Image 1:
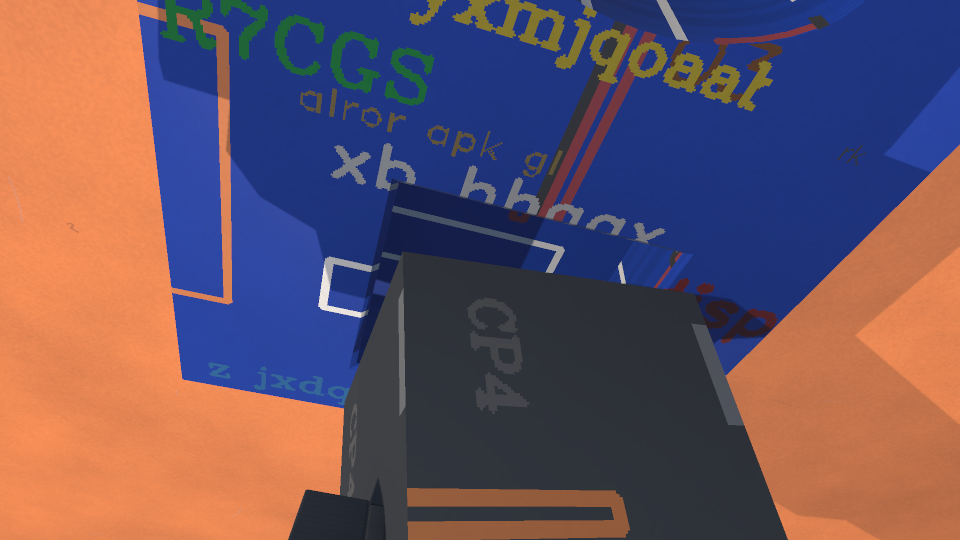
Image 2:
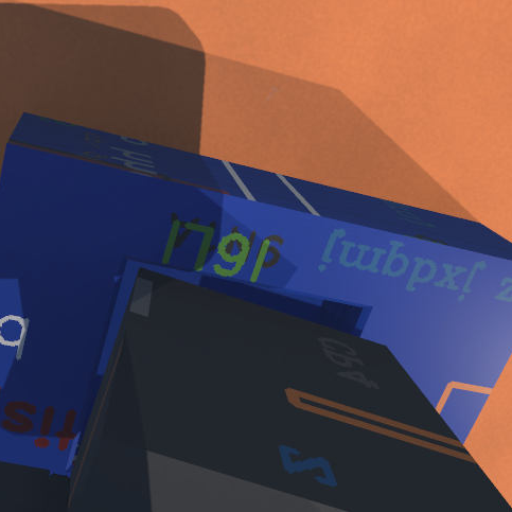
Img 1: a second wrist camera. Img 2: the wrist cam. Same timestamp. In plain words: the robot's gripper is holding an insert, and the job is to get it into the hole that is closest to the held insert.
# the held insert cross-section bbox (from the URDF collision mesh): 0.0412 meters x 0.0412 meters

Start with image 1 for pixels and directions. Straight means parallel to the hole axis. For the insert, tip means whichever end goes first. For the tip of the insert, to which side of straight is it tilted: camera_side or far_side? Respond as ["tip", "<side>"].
["tip", "camera_side"]

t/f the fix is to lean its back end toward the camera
true

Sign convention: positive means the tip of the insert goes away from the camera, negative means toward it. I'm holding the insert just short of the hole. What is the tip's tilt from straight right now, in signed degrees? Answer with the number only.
-8.9

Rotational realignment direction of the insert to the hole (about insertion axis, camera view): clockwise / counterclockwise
counterclockwise

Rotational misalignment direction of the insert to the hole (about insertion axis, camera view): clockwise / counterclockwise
clockwise

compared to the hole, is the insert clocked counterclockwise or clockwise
clockwise

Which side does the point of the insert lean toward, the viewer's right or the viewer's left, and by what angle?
The viewer's left, 6.9°
